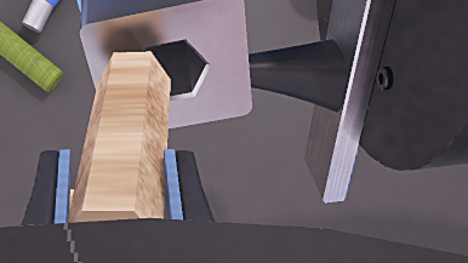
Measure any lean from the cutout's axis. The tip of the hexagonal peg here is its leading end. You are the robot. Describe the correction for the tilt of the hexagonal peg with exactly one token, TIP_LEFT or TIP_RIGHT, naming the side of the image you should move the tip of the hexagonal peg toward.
TIP_LEFT
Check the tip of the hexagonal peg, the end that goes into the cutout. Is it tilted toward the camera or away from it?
Away from it
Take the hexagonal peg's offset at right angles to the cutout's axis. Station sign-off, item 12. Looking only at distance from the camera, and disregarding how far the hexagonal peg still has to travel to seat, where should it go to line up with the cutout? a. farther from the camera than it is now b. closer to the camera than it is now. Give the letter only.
a
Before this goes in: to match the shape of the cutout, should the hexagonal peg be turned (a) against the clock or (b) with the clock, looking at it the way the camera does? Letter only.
a
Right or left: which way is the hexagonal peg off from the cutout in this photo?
It's off to the left.
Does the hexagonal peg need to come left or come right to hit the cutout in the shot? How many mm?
Right, 6 mm
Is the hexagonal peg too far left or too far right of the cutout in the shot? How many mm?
Left, 6 mm
